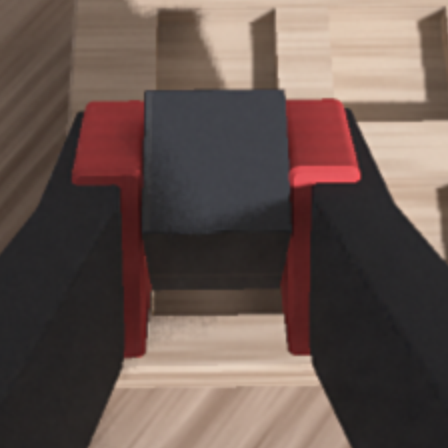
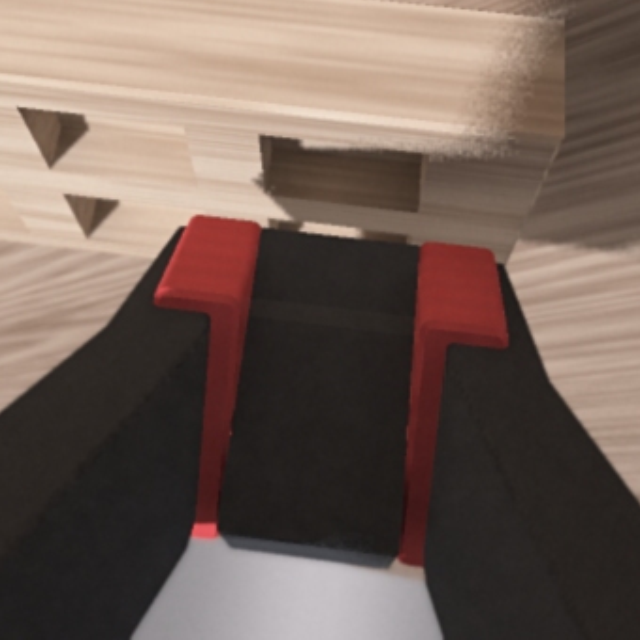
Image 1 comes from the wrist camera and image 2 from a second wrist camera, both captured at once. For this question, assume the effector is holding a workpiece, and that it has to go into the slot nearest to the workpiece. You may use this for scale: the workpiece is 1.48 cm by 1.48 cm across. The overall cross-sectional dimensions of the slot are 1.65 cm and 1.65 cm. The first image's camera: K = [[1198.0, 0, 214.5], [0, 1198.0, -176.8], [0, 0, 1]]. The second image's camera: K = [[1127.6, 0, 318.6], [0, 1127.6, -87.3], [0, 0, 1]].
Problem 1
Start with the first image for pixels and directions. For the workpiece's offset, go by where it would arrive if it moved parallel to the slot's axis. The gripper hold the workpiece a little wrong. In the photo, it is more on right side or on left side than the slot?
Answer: Left side
